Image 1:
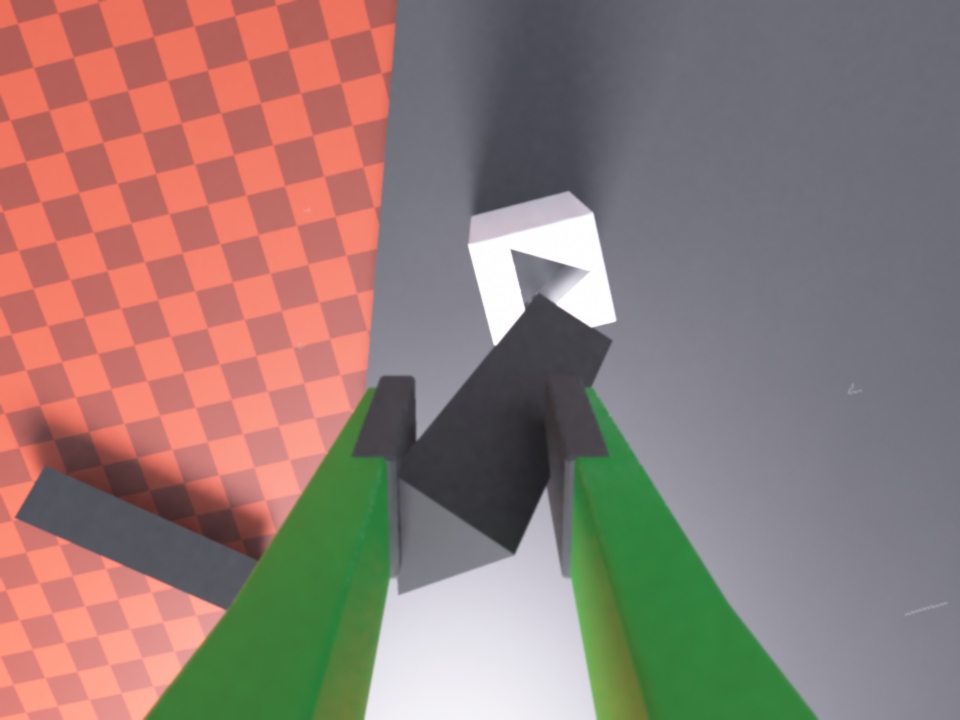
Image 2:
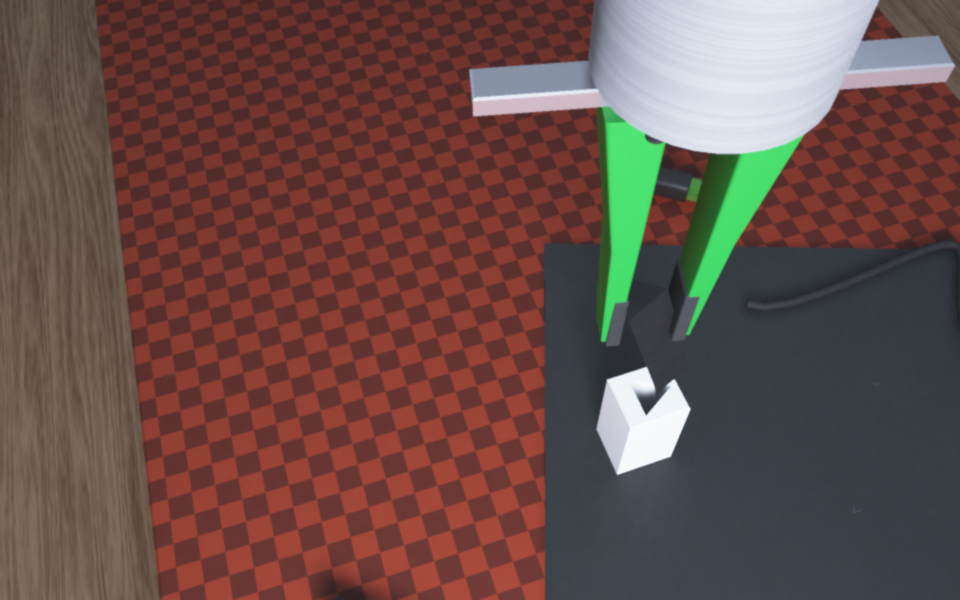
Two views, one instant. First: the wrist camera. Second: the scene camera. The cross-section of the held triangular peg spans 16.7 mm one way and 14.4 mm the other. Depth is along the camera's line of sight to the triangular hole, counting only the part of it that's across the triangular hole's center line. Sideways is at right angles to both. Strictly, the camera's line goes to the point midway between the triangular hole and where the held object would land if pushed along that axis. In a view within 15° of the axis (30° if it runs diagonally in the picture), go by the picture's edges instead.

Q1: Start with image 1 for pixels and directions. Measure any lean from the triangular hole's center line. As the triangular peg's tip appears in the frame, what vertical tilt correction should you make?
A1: Tip tilted down

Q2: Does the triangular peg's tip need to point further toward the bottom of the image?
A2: Yes

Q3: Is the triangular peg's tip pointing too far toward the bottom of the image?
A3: No

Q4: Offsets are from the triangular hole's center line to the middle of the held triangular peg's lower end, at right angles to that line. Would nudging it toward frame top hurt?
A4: No

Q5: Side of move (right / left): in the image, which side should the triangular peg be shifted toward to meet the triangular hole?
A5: Left

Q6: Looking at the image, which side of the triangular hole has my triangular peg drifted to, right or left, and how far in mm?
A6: Right, 2 mm

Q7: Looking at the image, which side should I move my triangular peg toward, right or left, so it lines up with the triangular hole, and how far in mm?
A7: Left, 2 mm

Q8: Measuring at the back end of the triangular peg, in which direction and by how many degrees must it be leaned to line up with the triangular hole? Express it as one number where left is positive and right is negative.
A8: -17°

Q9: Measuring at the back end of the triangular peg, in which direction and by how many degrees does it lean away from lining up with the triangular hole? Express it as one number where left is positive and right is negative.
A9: +17°

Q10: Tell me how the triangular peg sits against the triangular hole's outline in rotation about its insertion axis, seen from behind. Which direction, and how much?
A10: Clockwise, 14 degrees

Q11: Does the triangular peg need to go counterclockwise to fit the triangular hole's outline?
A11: Yes

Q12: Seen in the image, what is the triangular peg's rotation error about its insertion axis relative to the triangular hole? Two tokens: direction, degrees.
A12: clockwise 14
